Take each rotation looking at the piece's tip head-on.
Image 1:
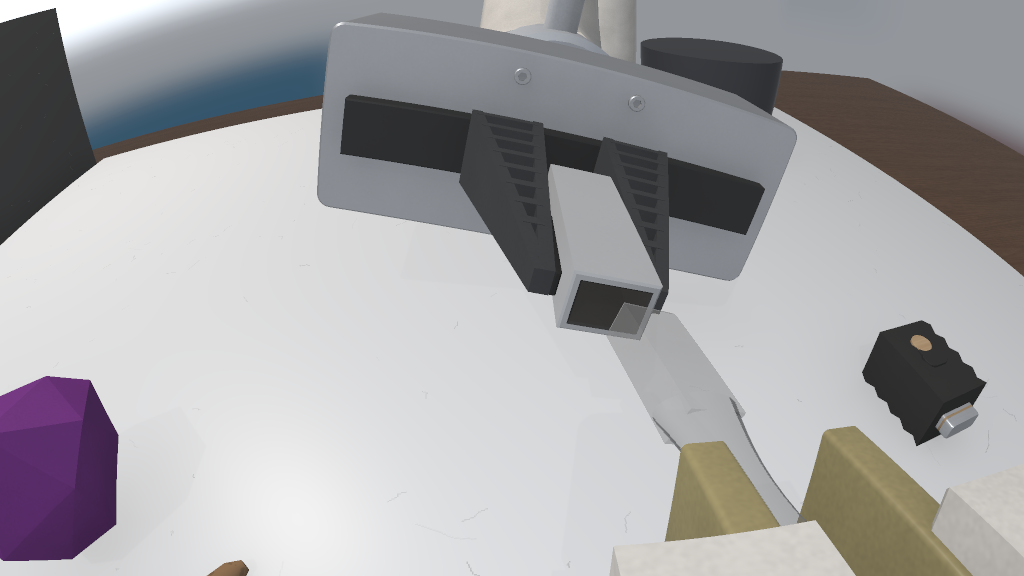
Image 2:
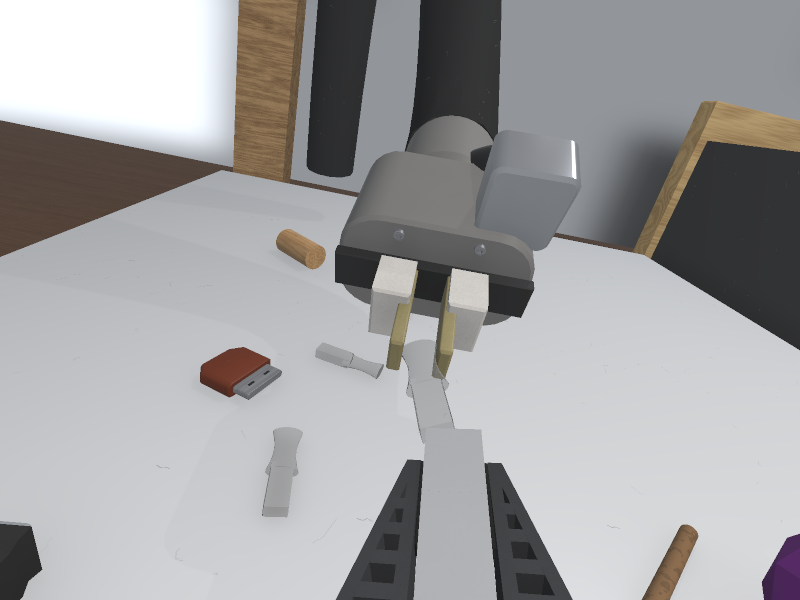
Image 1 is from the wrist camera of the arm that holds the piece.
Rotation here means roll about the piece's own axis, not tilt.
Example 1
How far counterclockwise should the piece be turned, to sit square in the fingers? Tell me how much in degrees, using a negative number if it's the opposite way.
-22
